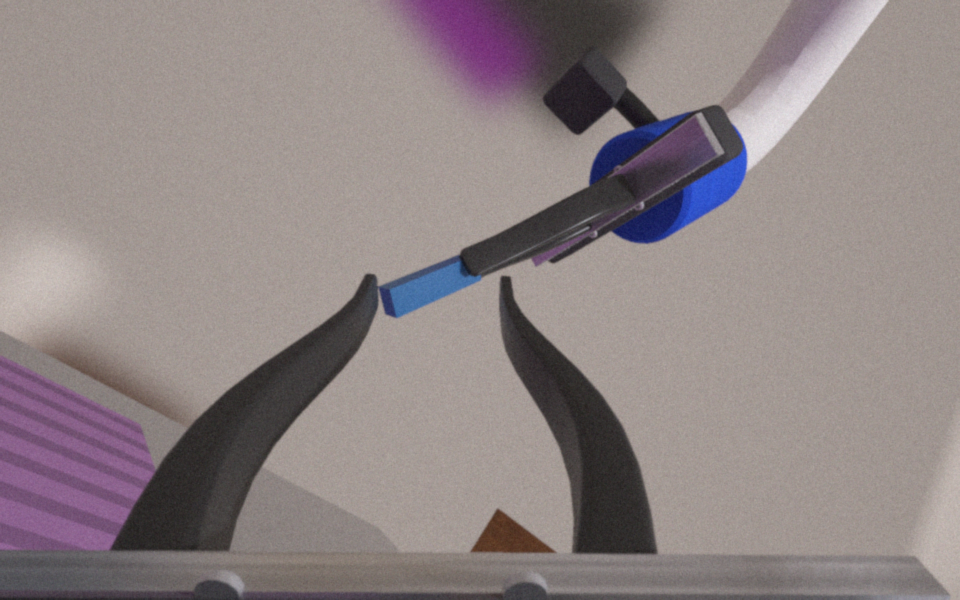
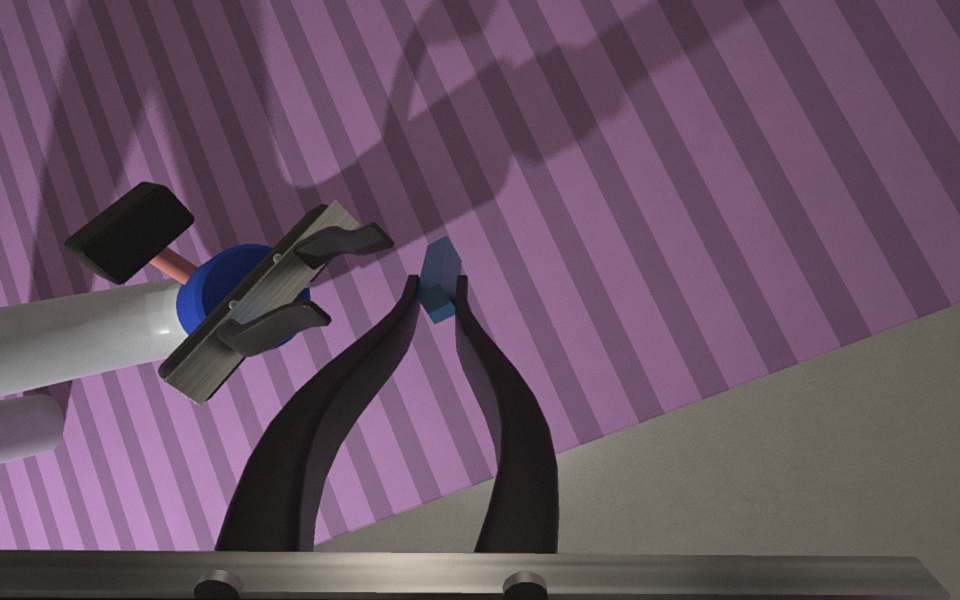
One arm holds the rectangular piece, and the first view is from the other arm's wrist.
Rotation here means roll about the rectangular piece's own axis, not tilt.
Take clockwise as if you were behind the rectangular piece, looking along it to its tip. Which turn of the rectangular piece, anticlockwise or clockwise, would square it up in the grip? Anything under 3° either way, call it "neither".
Clockwise
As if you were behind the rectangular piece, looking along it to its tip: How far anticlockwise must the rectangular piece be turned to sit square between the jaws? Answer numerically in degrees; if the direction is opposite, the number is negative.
-29
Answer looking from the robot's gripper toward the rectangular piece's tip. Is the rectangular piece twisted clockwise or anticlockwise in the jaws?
Anticlockwise
